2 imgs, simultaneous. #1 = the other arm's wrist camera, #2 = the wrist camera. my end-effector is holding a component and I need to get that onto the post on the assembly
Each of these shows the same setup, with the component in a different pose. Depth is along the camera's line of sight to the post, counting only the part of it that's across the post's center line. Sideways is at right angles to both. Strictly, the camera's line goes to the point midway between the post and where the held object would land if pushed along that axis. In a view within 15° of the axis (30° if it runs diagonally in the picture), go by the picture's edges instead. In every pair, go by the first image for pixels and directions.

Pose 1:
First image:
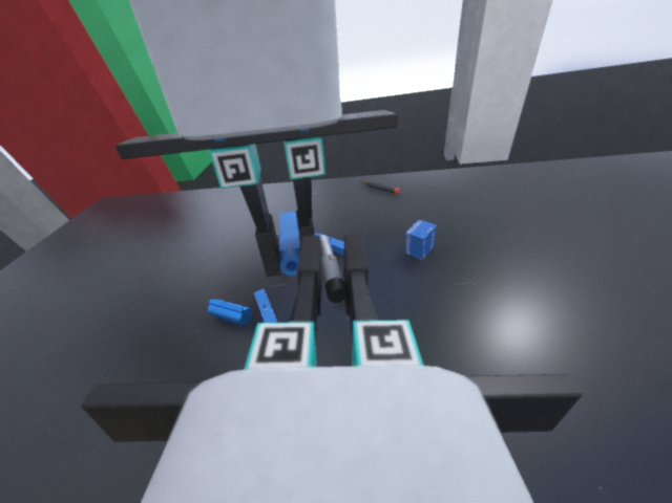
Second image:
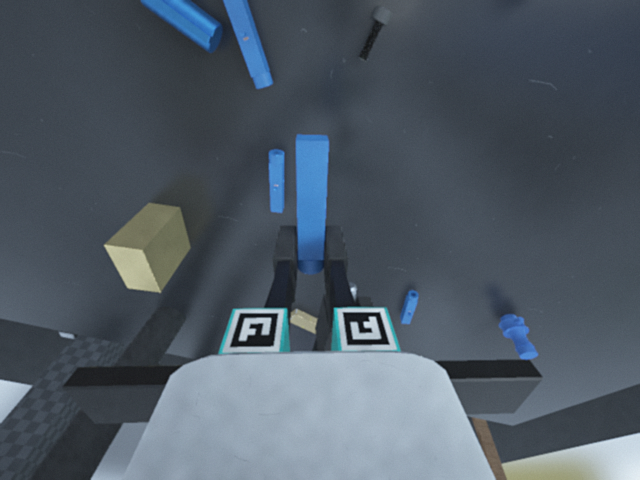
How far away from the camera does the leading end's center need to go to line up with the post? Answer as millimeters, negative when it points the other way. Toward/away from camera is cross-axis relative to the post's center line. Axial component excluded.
-14.7

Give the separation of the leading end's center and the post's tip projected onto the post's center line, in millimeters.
0.2

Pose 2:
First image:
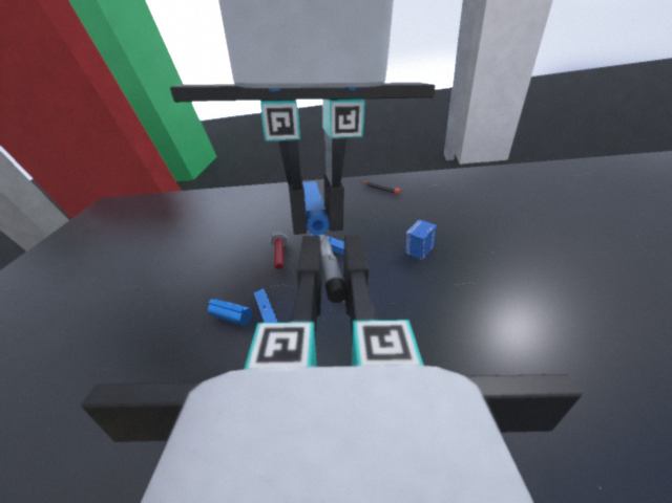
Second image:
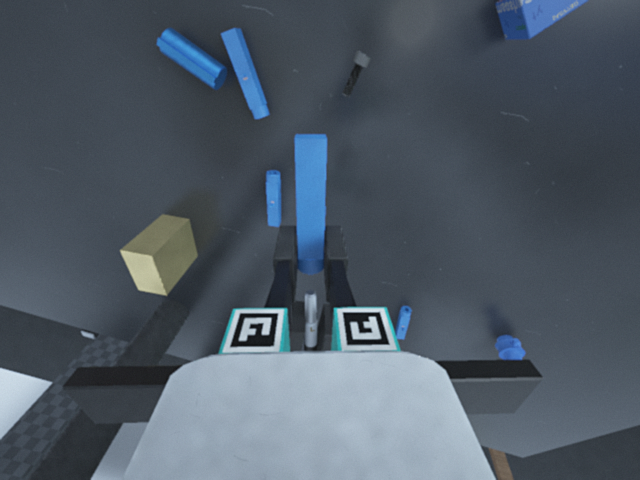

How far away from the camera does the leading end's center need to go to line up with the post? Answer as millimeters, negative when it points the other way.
-0.1

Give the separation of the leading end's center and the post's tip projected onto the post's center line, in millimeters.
17.8

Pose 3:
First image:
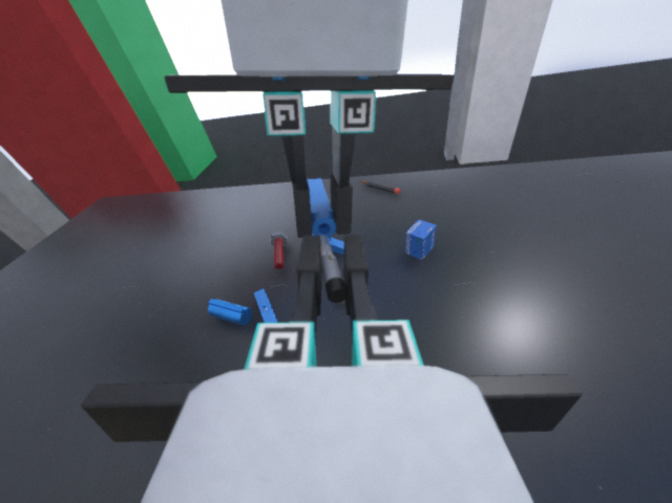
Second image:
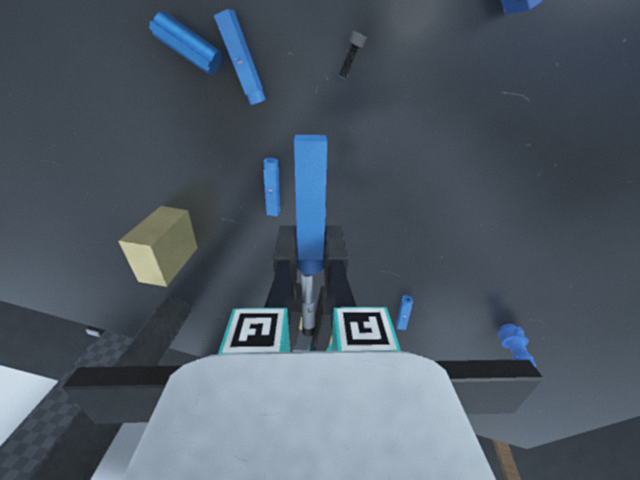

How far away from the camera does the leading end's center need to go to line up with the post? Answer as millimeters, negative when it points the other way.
2.7

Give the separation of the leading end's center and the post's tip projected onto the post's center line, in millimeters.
6.1

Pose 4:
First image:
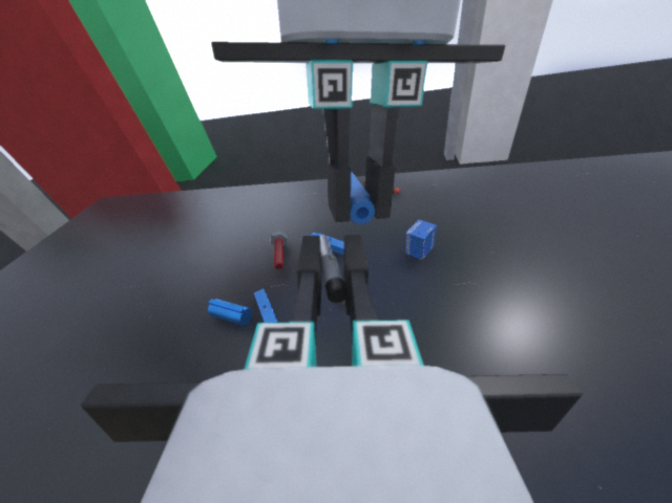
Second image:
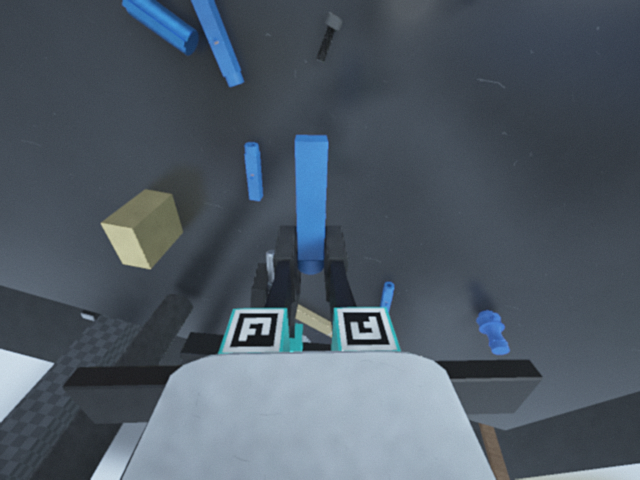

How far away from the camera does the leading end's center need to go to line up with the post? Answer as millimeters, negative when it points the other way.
4.6

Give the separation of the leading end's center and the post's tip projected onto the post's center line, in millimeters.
0.2
